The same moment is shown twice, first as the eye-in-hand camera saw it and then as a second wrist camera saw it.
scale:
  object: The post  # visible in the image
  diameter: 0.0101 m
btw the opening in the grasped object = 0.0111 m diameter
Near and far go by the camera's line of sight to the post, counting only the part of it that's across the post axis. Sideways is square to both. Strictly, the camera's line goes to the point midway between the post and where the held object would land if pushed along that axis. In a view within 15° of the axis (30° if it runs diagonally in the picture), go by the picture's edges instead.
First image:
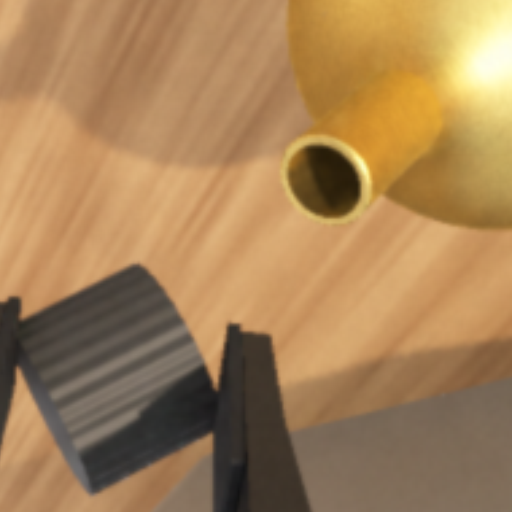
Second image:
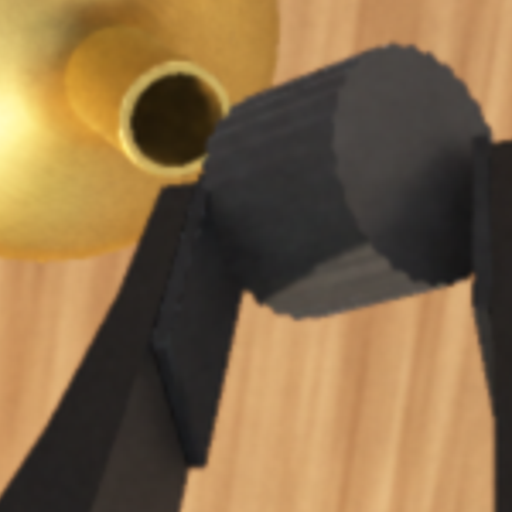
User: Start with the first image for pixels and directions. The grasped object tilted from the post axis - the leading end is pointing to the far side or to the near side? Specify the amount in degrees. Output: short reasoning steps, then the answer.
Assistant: If it were straight, the grasped object would be seen about 47° from end-on
It's seen about 79° from end-on
Its rear end leans 79 - 47 = 32° to the far side, so its leading end points to the near side
So: Near side, 32 degrees
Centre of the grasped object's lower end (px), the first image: (176, 346)
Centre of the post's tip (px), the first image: (323, 181)
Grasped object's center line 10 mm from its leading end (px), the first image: (73, 398)
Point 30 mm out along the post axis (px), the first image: (164, 327)
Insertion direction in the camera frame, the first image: [0.57, -0.48, 0.67]
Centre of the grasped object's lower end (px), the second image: (290, 205)
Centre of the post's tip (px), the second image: (177, 120)
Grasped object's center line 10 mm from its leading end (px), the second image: (395, 171)
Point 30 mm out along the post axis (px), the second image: (311, 214)
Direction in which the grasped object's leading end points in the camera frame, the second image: [-0.69, 0.24, 0.68]
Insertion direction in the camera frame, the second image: [-0.39, -0.23, 0.89]
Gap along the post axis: 30.2 mm
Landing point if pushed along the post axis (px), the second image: (158, 111)
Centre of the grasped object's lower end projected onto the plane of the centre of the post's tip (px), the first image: (333, 196)
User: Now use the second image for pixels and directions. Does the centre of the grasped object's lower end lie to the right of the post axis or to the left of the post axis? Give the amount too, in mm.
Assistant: Left, 1.6 mm
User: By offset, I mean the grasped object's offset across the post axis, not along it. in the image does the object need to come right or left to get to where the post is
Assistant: right
